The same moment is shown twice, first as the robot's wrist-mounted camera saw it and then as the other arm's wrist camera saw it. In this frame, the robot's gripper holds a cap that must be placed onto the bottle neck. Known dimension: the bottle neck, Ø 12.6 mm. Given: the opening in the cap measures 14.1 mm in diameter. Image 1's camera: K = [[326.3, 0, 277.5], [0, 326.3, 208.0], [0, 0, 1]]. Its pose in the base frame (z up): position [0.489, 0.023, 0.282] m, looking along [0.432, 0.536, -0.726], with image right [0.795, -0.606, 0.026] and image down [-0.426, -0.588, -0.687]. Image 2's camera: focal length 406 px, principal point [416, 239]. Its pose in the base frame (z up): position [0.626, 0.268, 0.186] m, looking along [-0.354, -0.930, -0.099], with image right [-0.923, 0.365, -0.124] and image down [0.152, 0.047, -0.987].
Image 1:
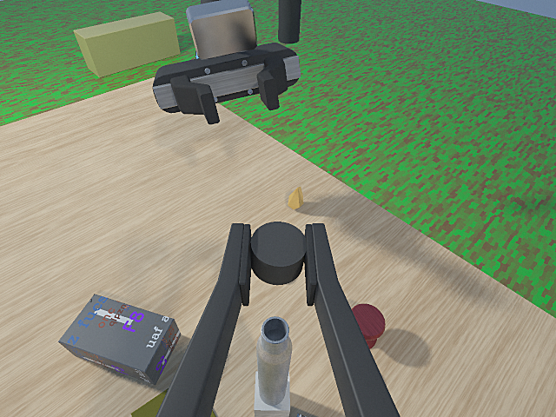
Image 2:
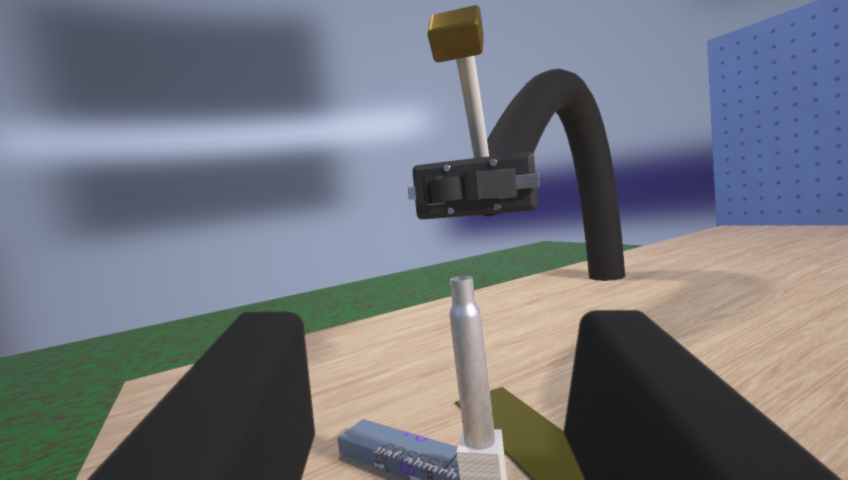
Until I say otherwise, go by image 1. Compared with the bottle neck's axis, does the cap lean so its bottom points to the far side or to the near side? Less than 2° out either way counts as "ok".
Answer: ok

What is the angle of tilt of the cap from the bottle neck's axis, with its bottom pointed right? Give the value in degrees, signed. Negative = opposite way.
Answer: -2

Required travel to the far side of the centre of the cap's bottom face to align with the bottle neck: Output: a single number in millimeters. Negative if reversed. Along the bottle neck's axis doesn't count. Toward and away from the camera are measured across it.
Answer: -6.5
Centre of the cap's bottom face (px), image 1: [276, 262]
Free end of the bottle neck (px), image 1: [275, 329]
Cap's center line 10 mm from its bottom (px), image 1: [278, 245]
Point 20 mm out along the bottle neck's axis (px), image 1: [276, 308]
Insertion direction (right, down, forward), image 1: [-0.03, 0.69, 0.73]
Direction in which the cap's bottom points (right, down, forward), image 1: [-0.07, 0.69, 0.72]
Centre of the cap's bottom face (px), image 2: [450, 200]
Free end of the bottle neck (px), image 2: [460, 278]
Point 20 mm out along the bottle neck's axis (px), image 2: [456, 242]
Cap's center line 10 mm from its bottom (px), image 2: [447, 182]
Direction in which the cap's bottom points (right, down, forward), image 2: [0.16, 0.98, 0.09]
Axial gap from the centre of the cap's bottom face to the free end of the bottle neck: 43.0 mm
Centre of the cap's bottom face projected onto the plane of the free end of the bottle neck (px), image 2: [459, 280]
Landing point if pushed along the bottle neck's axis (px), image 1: [274, 315]

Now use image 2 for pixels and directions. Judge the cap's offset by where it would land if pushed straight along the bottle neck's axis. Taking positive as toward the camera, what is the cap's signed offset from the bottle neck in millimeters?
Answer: +6.5 mm

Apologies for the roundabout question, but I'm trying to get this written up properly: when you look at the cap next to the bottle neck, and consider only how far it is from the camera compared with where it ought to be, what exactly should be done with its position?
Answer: Move it farther from the camera
